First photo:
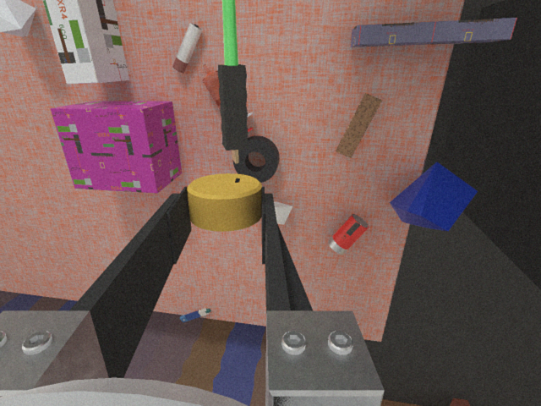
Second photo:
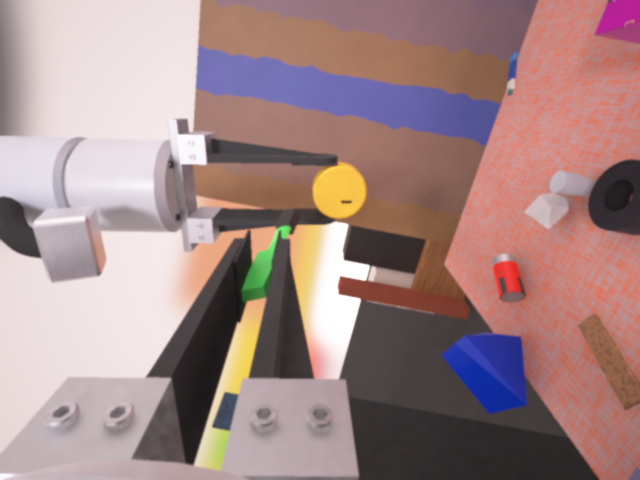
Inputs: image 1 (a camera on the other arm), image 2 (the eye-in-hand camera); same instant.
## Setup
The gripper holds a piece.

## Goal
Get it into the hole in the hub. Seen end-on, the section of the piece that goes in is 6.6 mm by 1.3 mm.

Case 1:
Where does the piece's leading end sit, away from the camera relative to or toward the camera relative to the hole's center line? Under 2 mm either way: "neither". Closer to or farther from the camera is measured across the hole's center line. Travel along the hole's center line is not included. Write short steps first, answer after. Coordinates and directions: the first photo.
The first photo: tip at [235, 160], hole at [237, 180]
The second photo: tip at [292, 213], hole at [346, 202]
Let g be the gap along the axis, d the offset away from the first photo's camera, and s the offset to the right in the first photo
s ≈ -0.6 mm
In the first photo it looks 6.8 mm out along the axis: 0.95 g + 0.3 d = 6.8
In the second photo it looks -32.0 mm across the axis (right is positive): 0.95 d - 0.32 s = -32.0
Solving: g = 17.9 mm, d = -33.9 mm
Answer: Toward

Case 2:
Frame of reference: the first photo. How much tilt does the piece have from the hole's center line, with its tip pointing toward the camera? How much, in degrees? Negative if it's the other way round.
-5
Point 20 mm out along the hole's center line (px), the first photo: [236, 137]
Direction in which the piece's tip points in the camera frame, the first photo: [0.00, 0.89, 0.45]
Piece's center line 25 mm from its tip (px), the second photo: [285, 226]
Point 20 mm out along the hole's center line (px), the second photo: [350, 211]
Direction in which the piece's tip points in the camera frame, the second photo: [0.10, -0.35, 0.93]
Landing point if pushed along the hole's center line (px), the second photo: [293, 204]
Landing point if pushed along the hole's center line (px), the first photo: [237, 208]

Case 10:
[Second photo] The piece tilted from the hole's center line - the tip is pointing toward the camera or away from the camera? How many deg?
Away, 1°

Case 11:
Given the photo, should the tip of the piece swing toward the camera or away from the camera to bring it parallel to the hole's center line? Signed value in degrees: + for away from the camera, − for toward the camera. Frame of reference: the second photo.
-1
